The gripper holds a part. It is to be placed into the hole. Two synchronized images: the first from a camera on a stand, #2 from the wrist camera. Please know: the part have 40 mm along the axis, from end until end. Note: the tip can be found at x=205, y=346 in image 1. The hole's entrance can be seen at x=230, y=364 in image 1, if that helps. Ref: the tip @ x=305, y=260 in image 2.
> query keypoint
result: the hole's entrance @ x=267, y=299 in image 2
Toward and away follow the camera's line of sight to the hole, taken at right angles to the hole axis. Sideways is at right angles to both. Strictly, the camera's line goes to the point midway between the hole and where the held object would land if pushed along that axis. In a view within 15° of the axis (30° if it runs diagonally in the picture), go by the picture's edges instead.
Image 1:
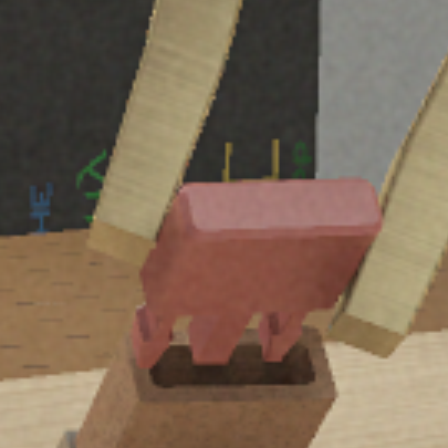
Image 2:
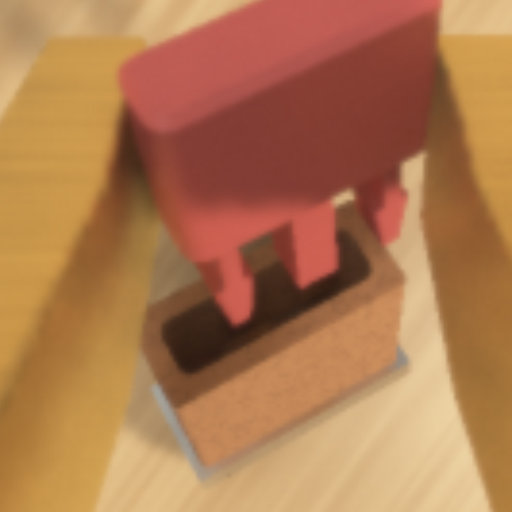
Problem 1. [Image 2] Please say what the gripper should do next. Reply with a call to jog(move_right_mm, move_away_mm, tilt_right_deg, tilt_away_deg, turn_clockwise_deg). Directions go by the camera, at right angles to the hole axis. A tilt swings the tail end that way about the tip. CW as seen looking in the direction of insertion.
jog(-5.0, -2.1, 0, -6, 0)
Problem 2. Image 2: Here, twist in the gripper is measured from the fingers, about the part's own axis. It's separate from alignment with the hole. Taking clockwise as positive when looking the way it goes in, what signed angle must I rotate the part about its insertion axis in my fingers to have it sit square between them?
29°
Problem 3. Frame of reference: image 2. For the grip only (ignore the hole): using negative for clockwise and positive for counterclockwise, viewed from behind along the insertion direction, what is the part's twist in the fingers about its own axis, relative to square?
29°
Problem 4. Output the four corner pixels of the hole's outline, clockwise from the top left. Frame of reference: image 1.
x=142, y=345, x=306, y=342, x=318, y=383, x=153, y=387
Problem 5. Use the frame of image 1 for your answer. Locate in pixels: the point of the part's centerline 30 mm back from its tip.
x=263, y=241
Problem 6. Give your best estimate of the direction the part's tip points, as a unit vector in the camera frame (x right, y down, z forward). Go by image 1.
[-0.16, 0.46, 0.87]
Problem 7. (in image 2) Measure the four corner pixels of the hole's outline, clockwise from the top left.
x=155, y=326, x=345, y=224, x=377, y=273, x=184, y=379
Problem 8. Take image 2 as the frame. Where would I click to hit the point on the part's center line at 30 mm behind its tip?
x=288, y=96
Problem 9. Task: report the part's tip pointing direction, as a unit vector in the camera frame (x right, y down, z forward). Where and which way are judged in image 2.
[0.05, 0.54, 0.84]
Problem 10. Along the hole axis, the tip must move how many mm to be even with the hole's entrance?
5 mm
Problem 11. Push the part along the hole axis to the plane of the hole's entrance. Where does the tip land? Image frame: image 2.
x=306, y=277
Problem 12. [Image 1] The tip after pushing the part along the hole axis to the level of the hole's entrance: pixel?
x=196, y=366
